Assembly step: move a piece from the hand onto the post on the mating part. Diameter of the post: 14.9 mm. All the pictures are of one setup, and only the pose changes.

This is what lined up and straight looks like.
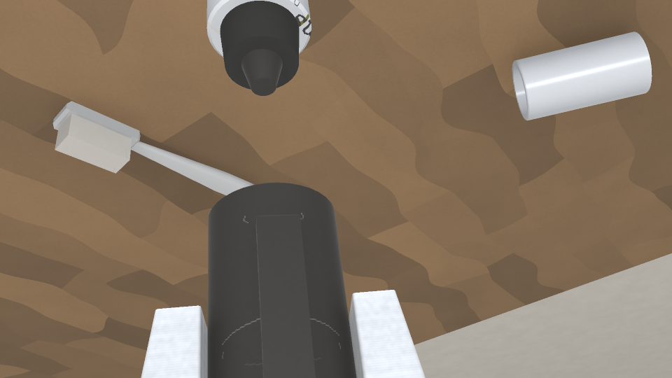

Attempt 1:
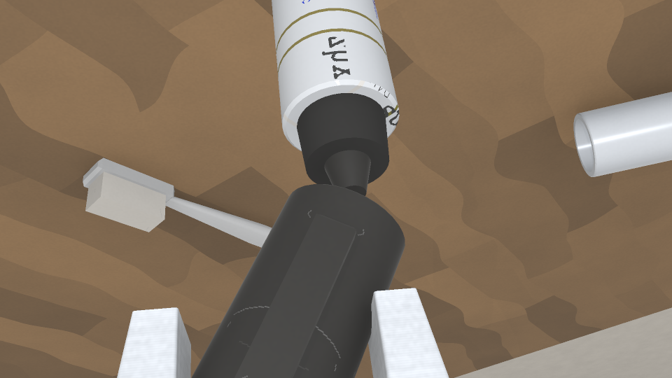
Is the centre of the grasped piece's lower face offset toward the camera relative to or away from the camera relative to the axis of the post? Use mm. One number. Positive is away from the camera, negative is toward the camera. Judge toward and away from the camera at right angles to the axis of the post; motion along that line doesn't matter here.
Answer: 1.4
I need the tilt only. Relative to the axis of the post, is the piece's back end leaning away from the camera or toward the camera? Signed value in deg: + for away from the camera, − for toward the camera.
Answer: -4

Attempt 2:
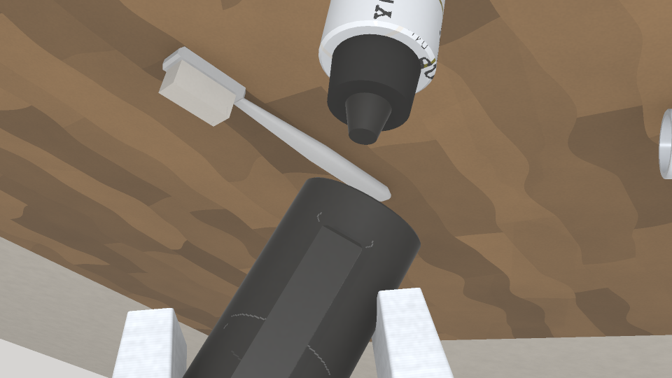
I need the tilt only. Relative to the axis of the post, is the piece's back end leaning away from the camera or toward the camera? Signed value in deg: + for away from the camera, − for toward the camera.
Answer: 9

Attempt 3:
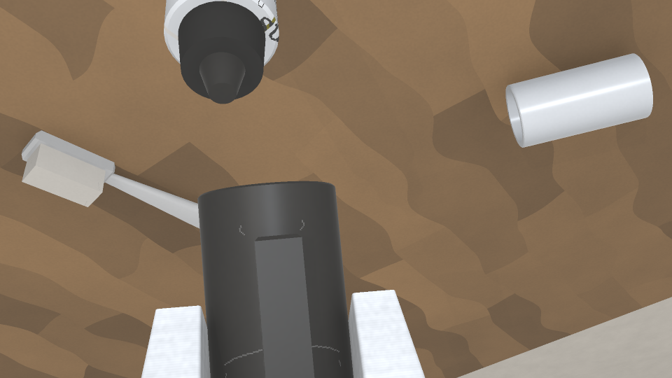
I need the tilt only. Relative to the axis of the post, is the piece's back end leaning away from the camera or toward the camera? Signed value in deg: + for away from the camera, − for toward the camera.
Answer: 33

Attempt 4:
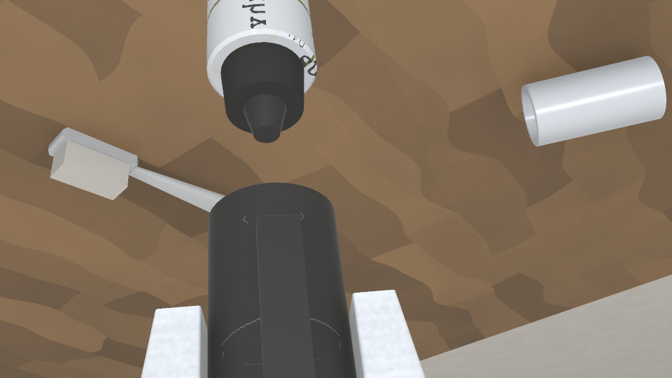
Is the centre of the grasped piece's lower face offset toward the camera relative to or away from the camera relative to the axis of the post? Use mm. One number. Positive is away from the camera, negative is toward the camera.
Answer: 0.0
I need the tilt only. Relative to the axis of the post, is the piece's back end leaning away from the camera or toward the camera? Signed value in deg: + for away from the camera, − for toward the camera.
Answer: 0

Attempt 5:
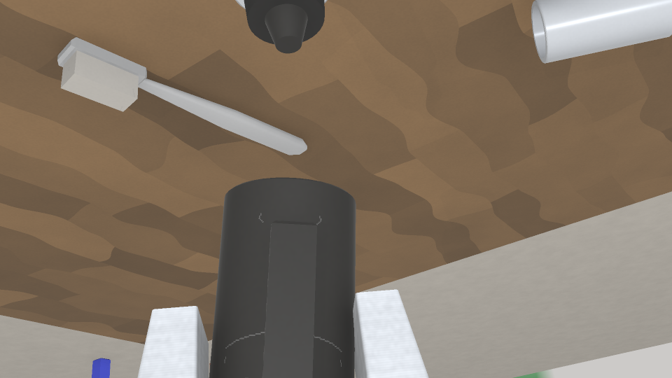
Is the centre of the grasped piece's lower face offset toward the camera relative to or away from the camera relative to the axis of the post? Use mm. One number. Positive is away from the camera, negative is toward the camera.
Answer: -0.8
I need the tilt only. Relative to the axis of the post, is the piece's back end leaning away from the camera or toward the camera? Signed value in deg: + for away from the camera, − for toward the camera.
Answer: 7

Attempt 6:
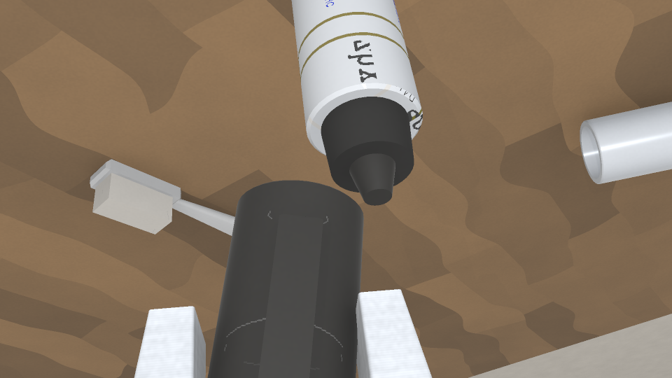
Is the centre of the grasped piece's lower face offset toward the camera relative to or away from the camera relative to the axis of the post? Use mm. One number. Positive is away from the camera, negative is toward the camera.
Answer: -1.3
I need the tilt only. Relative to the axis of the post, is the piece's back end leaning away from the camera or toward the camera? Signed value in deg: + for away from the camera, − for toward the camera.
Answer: 3

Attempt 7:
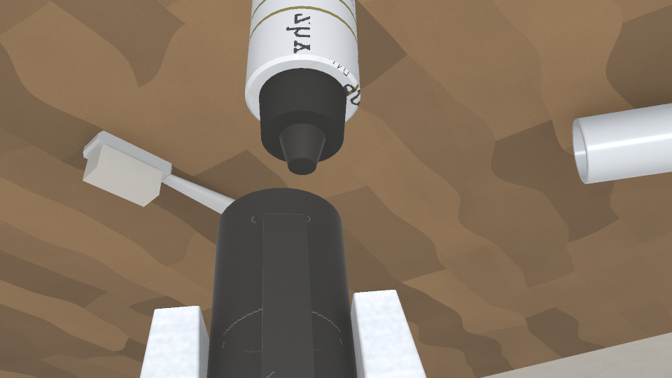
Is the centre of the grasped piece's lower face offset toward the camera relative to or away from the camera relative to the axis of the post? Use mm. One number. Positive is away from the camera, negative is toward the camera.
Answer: 4.6
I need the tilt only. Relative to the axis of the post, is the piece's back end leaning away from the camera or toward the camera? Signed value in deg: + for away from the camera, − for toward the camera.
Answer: -8
